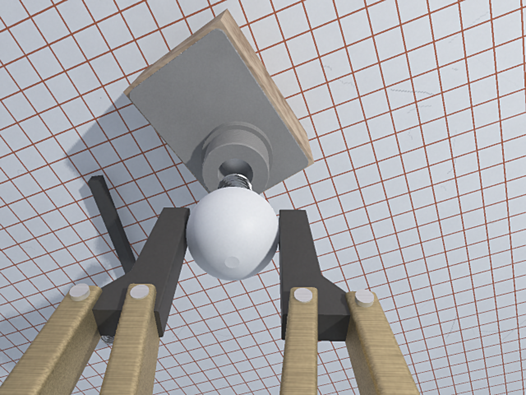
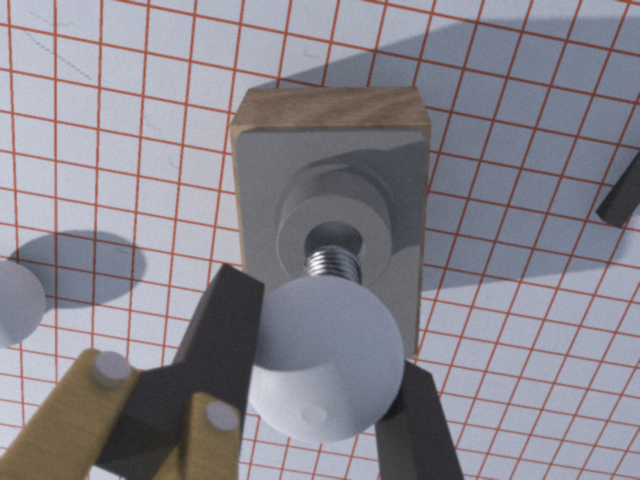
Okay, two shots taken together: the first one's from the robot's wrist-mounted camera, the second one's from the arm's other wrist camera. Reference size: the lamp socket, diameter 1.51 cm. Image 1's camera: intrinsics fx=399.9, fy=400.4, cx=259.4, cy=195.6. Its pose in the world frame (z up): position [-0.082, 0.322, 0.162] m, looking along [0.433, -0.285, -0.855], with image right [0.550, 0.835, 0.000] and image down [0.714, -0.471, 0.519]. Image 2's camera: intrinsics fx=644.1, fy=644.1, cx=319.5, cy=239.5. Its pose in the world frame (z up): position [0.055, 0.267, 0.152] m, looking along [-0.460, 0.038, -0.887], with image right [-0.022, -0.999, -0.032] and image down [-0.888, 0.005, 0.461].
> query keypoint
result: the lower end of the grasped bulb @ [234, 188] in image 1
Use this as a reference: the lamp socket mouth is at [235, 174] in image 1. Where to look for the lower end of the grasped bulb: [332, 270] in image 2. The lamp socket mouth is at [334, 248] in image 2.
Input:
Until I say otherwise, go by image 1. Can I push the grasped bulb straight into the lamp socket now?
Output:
No. Tilt the grasped bulb's tail end 3 degrees away from the viewer, pivoting on its leading end. Then slide it straight in.
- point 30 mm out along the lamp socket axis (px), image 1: [231, 213]
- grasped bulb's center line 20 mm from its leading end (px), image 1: [233, 214]
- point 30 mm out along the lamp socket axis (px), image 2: [332, 316]
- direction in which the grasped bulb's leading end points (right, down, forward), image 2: [0.08, -0.47, 0.88]
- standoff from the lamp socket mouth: 11.4 mm
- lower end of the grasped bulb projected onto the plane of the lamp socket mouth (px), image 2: [333, 247]
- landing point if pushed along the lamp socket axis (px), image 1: [236, 174]
